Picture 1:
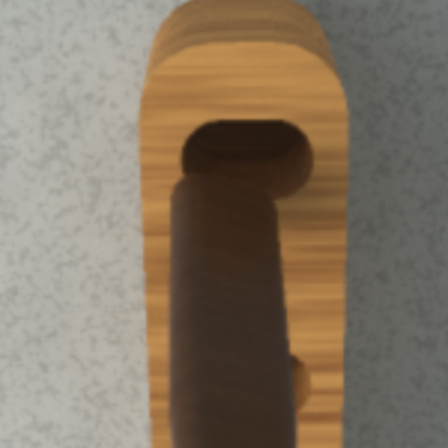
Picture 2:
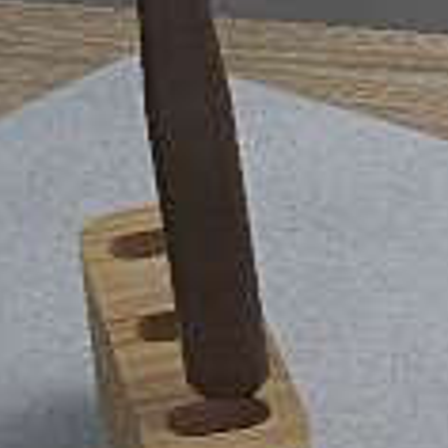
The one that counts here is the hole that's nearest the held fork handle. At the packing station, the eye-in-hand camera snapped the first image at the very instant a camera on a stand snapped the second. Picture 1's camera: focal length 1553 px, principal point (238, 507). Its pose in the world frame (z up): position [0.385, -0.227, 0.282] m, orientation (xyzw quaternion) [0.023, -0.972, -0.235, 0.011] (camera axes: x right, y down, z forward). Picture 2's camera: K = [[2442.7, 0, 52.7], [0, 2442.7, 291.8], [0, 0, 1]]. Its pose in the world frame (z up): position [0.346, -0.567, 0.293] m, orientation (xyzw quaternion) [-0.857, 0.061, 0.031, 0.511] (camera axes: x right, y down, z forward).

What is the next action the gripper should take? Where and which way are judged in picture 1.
Swing the held fork handle's rear end 14° toward the viewer, pivoting on its leading end. Roll it 20° anticlockwise, as seen from its rear end. Shift the held fork handle 4 mm to the right and 5 mm toward the viewer. Then slide it straight in.
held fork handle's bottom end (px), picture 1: (223, 193)
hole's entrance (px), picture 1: (247, 160)
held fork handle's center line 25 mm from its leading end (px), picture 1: (227, 281)
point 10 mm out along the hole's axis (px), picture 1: (248, 177)
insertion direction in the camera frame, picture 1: [-0.01, -0.46, 0.89]
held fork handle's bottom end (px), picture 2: (231, 395)
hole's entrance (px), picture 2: (217, 416)
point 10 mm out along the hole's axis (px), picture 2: (213, 371)
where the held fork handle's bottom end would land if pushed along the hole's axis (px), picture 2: (231, 400)
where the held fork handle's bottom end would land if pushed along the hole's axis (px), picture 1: (223, 191)
